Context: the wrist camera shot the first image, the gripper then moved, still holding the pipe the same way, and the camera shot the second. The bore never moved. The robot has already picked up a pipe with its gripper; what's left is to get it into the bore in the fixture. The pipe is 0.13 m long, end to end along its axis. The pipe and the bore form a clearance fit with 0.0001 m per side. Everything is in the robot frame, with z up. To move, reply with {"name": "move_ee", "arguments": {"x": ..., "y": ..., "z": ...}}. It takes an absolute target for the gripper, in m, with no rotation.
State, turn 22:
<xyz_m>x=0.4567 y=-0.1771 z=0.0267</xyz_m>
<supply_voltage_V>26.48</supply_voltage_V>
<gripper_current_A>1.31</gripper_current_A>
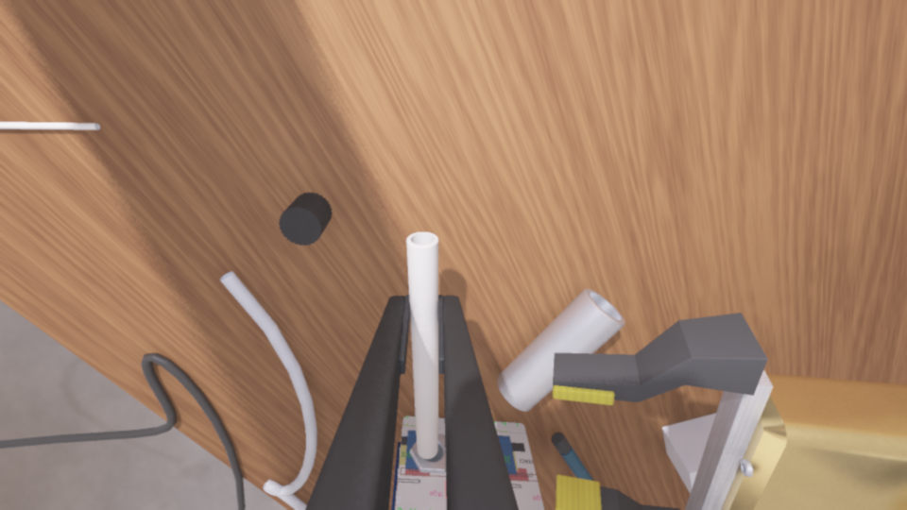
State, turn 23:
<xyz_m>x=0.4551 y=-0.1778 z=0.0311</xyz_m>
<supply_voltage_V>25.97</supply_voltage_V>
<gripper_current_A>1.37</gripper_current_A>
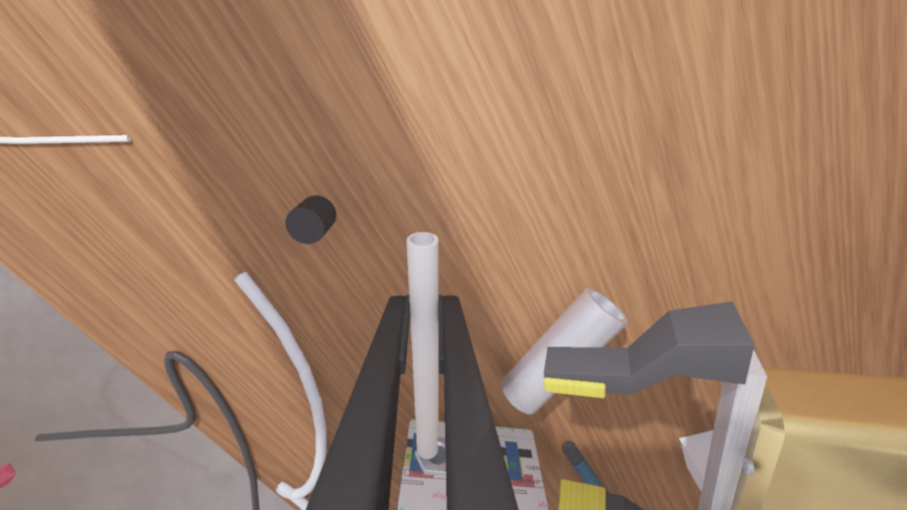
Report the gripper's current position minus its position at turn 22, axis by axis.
x=-0.0016 y=-0.0007 z=0.0044
